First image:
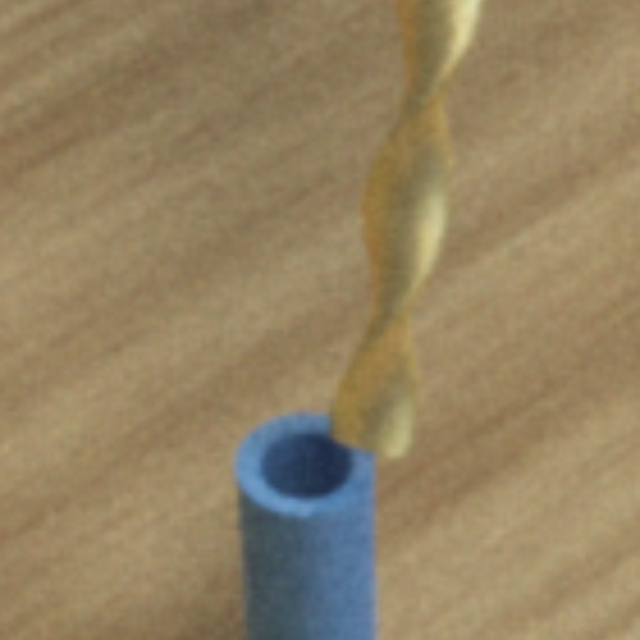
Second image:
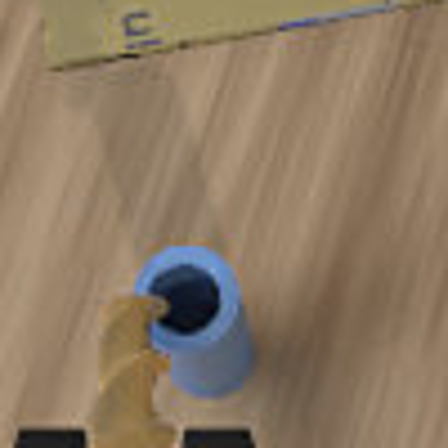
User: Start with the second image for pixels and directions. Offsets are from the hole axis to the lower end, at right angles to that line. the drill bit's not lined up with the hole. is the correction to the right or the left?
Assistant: to the right
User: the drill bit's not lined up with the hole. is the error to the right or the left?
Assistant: to the left
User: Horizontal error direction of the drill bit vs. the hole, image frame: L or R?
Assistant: L
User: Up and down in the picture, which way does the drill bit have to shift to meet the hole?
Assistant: Up
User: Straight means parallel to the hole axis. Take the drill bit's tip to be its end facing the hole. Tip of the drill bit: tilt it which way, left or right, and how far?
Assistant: 6° to the right
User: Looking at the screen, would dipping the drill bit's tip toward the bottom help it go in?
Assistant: Yes
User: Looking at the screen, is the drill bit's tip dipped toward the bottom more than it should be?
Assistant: No
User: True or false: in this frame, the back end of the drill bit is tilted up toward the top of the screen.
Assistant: False
